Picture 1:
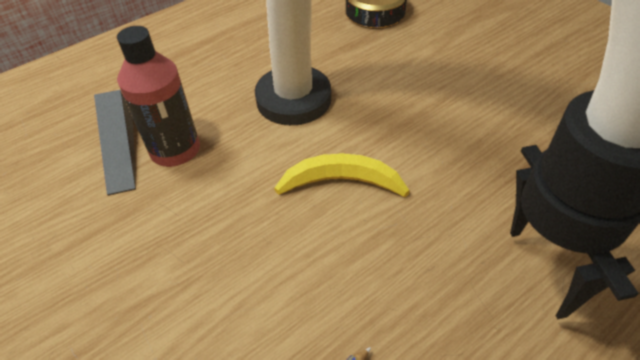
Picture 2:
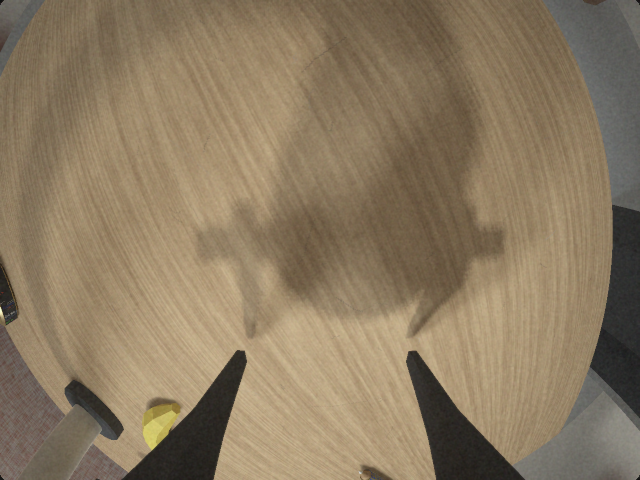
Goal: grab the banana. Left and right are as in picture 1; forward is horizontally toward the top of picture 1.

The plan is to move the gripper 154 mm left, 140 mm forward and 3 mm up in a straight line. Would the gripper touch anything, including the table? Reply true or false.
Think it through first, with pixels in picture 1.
Path of the gripper's tip: (536, 273) to (348, 154)
Height above the table: 11 mm to 15 mm
Nothing is in the way.
Answer: false
